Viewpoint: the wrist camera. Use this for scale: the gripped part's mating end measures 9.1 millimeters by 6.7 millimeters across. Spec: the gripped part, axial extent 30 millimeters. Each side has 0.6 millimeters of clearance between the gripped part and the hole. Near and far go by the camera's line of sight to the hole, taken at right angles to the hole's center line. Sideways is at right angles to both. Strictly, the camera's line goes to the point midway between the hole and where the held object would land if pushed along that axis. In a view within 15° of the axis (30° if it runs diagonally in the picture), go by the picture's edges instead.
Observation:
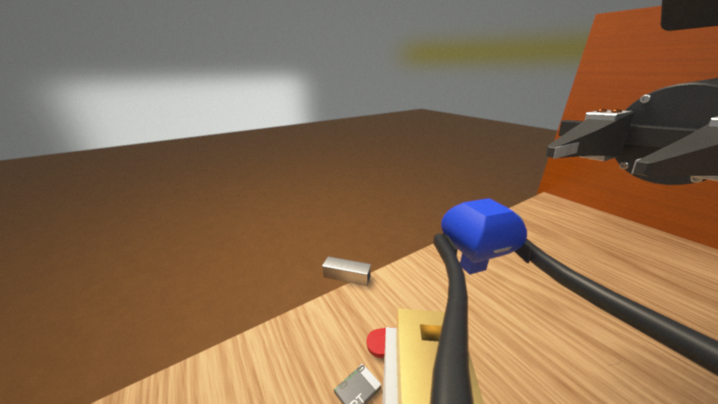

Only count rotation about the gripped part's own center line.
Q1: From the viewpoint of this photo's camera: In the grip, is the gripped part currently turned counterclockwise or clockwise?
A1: Counterclockwise
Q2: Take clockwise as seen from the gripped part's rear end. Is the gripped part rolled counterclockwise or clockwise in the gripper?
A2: Counterclockwise
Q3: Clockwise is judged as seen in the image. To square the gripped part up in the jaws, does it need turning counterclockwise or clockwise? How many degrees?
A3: 20° clockwise
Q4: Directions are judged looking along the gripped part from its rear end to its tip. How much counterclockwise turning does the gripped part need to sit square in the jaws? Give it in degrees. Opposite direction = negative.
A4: -20
